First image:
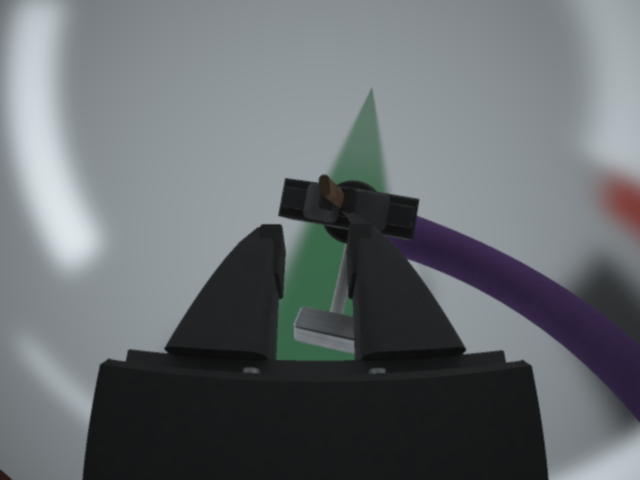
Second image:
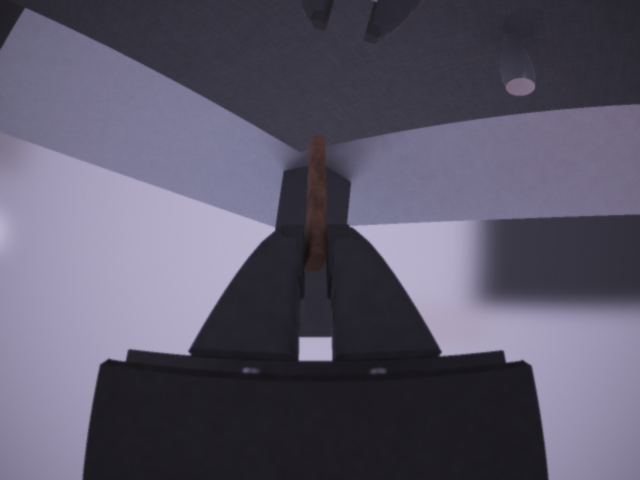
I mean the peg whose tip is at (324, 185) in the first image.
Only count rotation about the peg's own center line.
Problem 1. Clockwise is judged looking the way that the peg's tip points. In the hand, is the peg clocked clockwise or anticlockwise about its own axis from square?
clockwise
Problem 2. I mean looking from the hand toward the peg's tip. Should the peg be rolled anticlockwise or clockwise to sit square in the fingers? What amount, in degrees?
15° anticlockwise
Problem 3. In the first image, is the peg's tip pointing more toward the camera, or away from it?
toward
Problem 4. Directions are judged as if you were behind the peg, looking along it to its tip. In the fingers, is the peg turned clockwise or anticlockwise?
clockwise
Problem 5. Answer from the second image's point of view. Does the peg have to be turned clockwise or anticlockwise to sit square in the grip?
anticlockwise
